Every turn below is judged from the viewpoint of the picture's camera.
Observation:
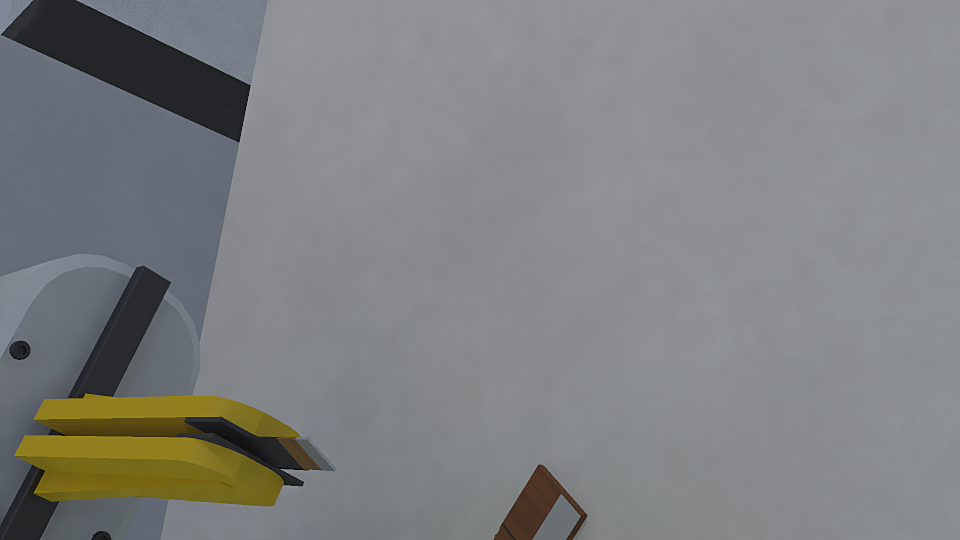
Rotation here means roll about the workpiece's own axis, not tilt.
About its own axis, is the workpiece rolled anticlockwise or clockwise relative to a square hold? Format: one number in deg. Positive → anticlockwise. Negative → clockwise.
-17
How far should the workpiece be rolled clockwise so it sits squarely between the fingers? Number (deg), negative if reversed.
-17
